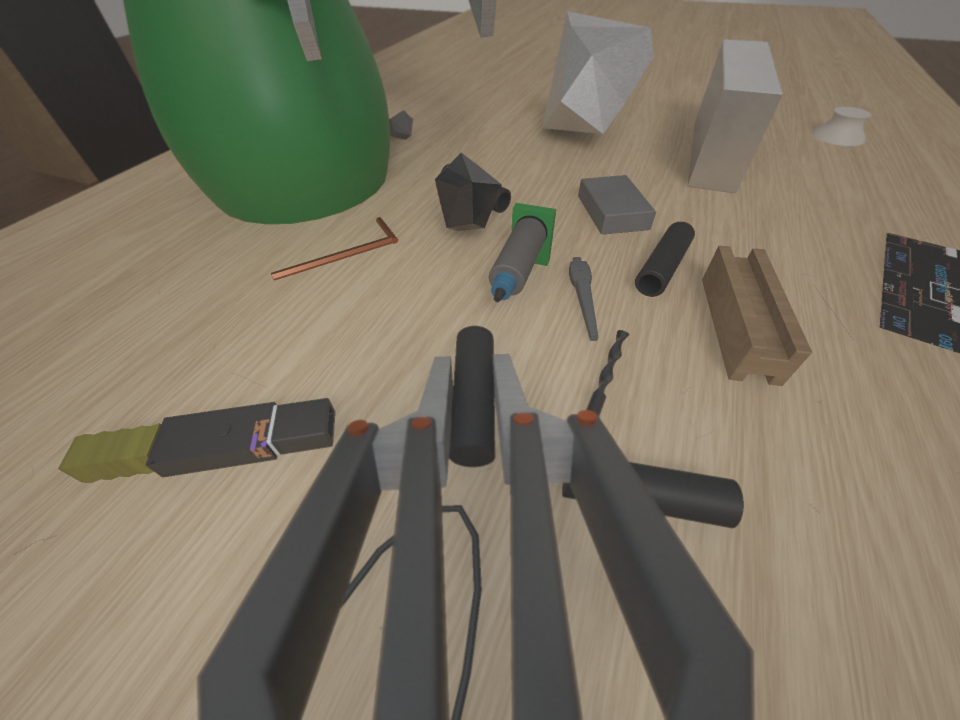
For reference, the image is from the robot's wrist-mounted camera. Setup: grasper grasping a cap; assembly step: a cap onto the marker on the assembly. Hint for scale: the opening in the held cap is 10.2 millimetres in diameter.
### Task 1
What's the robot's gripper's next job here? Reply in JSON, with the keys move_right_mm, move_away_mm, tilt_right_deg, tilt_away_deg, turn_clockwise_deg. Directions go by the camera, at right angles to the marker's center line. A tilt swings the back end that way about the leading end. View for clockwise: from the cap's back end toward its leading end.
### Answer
{"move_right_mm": 0.8, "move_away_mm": -2.3, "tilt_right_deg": -18, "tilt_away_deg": 6, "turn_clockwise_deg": 0}
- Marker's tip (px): (496,299)
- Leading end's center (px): (475,338)
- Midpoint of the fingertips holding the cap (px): (472,373)
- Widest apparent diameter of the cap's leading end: 37 px
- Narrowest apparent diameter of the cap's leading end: 26 px
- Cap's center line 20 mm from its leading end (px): (473,381)
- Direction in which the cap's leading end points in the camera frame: [0.01, -0.76, 0.65]
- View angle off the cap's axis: 46°
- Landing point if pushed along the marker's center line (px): (493,302)
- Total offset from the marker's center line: 2.4 mm
